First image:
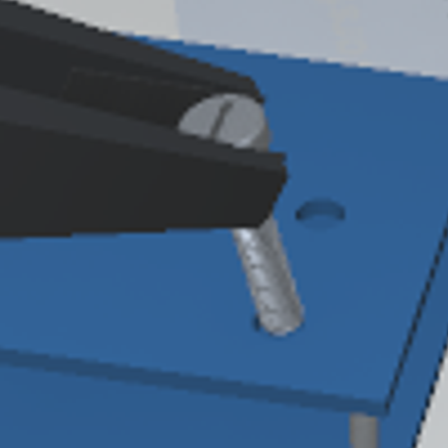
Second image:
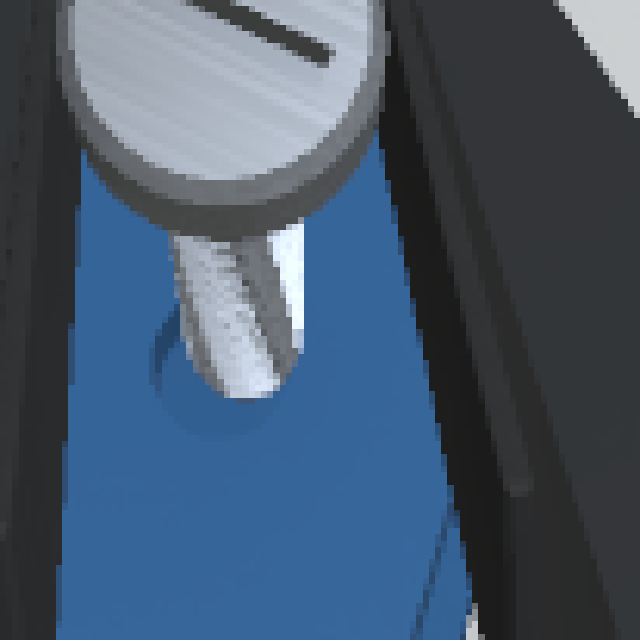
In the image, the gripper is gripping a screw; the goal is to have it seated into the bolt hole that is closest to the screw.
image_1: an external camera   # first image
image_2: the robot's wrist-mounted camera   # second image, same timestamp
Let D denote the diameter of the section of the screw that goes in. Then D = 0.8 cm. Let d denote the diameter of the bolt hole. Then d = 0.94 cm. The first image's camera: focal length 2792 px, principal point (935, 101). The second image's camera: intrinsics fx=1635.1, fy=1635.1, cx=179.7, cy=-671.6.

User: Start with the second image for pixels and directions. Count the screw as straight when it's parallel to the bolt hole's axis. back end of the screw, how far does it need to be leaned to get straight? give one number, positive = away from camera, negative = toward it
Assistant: +11°

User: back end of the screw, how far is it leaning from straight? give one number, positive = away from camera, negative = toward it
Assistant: -11°

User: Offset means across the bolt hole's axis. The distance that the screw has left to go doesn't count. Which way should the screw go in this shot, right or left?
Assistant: It should go left.

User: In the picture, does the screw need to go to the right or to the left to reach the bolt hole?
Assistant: It needs to go to the left.
